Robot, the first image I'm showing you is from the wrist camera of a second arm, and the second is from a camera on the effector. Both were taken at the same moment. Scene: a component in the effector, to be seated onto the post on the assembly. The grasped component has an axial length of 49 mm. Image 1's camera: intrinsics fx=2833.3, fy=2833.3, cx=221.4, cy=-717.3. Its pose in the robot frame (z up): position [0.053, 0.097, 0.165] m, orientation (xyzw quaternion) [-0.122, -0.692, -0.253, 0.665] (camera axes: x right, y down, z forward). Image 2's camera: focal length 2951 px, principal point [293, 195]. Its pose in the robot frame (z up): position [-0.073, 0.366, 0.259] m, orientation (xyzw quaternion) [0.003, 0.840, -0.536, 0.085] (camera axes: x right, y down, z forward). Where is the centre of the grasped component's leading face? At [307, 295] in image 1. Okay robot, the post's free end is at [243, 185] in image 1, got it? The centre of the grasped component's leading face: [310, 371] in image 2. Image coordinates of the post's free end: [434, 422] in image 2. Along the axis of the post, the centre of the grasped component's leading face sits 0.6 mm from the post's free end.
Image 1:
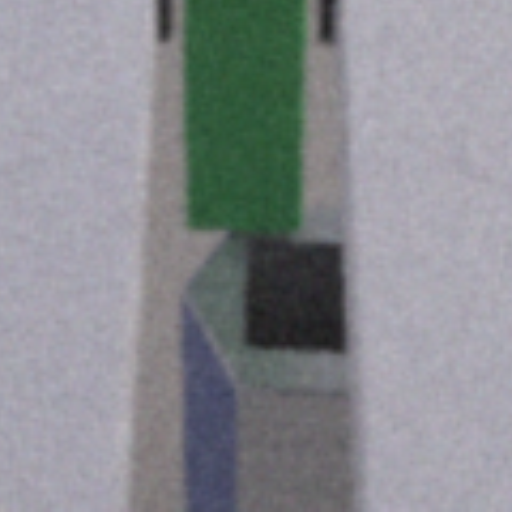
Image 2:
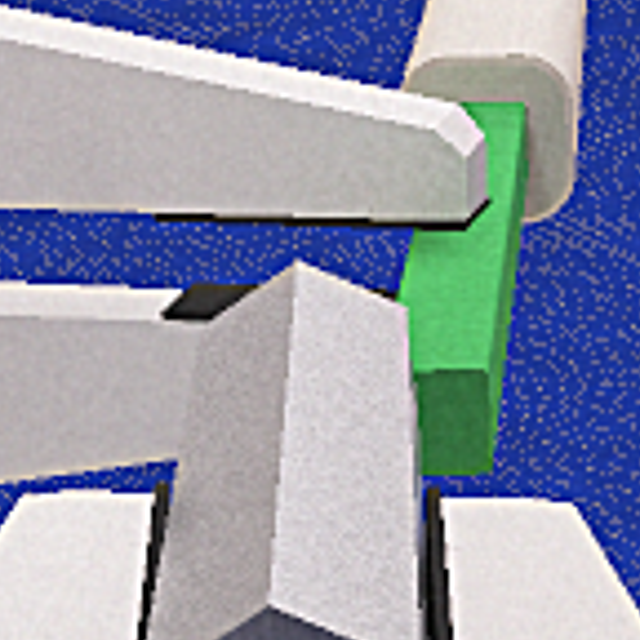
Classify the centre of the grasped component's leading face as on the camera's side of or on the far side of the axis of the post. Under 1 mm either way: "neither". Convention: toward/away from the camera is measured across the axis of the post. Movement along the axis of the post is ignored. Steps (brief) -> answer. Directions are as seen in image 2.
Image 2: leading end at [310, 371], post at [434, 422]
Image 1: leading end at [307, 295], post at [243, 185]
Let g be the gap along the axis, d the offset away from image 2's camera, and s the offset to the right in image 2
s ≈ -7.6 mm
In image 2 it looks -1.5 mm out along the axis: 0.35 g + 0.94 d + 0.06 s = -1.5
In image 1 it looks 5.5 mm out along the axis: 0.67 g + 0.2 d - 0.72 s = 5.5
Solving: g = 0.4 mm, d = -1.3 mm
Answer: camera's side

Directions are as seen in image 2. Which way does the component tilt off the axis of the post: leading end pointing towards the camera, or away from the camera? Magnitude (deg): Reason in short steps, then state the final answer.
If it were straight, the component would be seen about 20° from end-on
It's seen about 19° from end-on
Its back end leans 20 - 19 = 1° towards the camera, so its leading end points away from the camera
Answer: 1° away

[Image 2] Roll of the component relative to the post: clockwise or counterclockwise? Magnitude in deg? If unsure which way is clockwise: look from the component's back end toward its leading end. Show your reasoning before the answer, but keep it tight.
Across its leading end, its midline runs from [208, 381] to [412, 361]
Matched to the post, that would run from [208, 376] to [412, 367]
So it's rolled about 3° counterclockwise
Answer: 3° counterclockwise

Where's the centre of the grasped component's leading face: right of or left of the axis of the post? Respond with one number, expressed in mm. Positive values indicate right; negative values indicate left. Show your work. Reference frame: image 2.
Leading end at [310, 371], post at [434, 422]
Gap along the axis ≈ 0.6 mm
Pushed straight on, it lands at [311, 368]
Its miss has a component of 132.8 px left
Scale that way ≈ 17.57 px/mm
Offset = 132.8 / 17.57 = 7.6 mm
Answer: -7.6

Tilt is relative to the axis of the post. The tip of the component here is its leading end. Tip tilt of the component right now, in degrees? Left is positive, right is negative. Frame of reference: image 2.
+5°

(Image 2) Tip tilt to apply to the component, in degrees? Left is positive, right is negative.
-5°
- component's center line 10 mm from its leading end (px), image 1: [304, 405]
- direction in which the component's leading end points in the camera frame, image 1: [0.00, -0.82, -0.58]
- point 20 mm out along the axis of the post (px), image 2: [410, 558]
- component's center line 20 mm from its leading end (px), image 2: [302, 499]
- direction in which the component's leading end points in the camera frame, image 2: [0.02, -0.26, 0.96]
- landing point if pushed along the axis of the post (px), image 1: [307, 287]
